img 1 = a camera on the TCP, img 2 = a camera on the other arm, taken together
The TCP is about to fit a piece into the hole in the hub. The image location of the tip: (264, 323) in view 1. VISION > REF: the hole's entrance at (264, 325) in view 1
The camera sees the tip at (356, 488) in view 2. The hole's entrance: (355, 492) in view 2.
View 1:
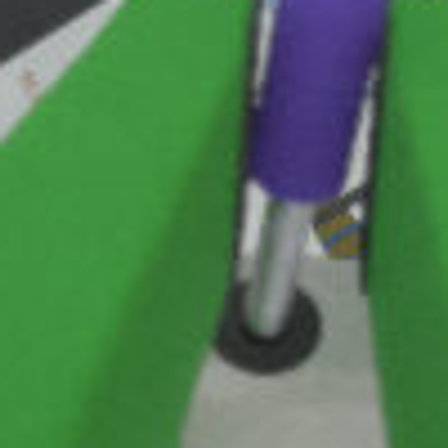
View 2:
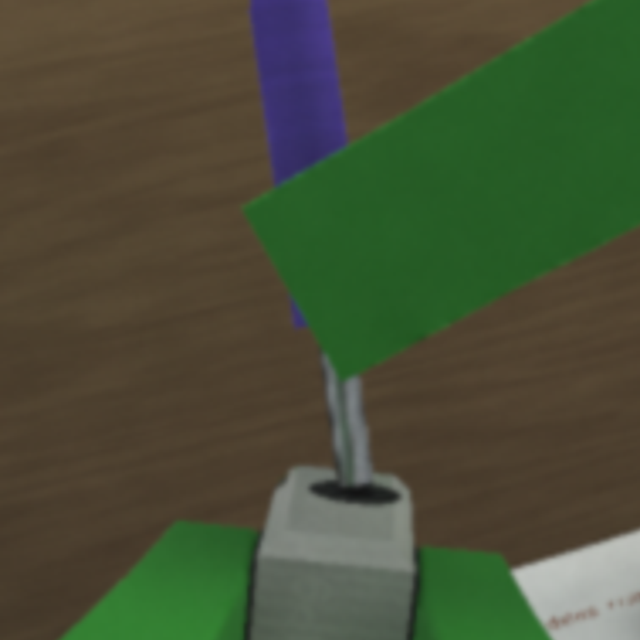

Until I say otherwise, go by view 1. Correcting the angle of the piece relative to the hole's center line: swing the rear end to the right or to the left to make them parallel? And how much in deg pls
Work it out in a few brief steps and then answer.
Tip at (264, 323)
30 mm back along its center line: (320, 55)
If it were straight, that would be at (277, 120)
The difference has a component of 39.2 px to the right
At about 13.12 px/mm, that's 39.2 / 13.12 = 3.0 mm
Its rear end leans asin(3.0 / 30) = 6° that way, so its tip points to the left
So: 6° left

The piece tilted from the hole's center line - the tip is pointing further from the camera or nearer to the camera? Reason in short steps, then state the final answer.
Tip at (264, 323)
30 mm back along its center line: (320, 55)
If it were straight, that would be at (277, 120)
The difference has a component of 75.8 px further from the camera
At about 10.49 px/mm, that's 75.8 / 10.49 = 7.2 mm
Its rear end leans asin(7.2 / 30) = 14° that way, so its tip points nearer to the camera
So: Nearer
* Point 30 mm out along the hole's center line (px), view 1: (277, 123)
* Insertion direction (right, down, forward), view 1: [-0.02, 0.72, 0.70]
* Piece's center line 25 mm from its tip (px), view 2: (324, 257)
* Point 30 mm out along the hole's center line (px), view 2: (383, 214)
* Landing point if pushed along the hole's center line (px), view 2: (355, 492)
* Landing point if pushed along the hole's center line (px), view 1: (264, 326)

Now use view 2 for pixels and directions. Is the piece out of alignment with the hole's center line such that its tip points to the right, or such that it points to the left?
Right

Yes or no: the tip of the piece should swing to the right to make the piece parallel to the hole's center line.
No
